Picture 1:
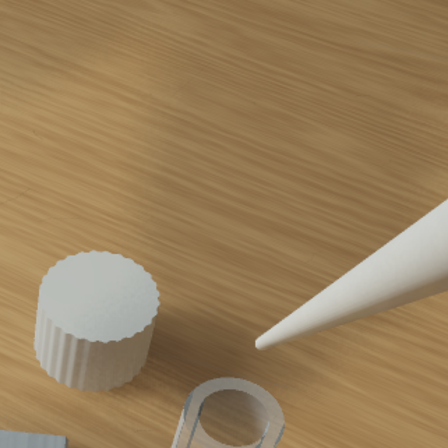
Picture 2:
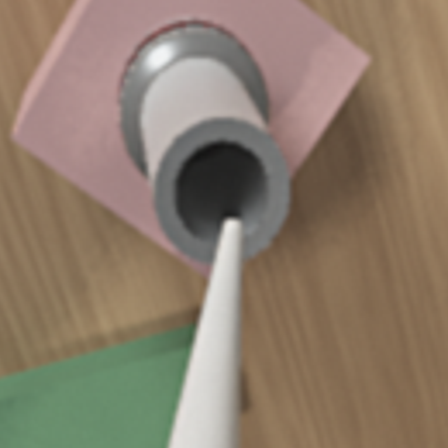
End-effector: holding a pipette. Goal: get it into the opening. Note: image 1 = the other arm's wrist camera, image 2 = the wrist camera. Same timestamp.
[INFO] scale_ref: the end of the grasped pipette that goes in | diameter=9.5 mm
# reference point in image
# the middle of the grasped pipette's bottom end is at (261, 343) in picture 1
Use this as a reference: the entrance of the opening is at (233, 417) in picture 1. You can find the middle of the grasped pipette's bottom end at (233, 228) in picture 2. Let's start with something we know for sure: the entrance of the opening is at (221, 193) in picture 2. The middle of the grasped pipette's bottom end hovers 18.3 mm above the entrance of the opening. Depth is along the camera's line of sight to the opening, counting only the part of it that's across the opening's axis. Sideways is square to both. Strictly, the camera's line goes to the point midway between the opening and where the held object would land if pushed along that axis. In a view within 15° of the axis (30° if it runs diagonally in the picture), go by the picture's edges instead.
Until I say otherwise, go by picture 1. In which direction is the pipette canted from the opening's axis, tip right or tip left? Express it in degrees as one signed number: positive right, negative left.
-19
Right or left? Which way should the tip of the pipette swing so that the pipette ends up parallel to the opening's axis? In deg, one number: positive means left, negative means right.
-19
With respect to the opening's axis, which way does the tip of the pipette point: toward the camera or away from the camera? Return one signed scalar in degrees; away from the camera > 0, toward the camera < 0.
20
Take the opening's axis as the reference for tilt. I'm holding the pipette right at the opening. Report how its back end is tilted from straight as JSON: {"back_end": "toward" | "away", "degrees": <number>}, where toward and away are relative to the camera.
{"back_end": "toward", "degrees": 20}
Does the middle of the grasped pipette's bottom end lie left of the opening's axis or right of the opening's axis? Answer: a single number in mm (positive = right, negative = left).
0
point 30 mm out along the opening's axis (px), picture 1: (282, 288)
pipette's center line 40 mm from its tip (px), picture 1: (423, 261)
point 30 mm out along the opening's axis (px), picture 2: (242, 254)
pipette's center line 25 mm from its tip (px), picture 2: (210, 402)
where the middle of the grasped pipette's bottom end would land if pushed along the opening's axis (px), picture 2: (221, 193)
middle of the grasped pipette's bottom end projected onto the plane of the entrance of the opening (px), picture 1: (233, 417)
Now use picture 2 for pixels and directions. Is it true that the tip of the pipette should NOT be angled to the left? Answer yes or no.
no
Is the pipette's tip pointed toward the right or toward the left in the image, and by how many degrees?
Toward the right, 8°
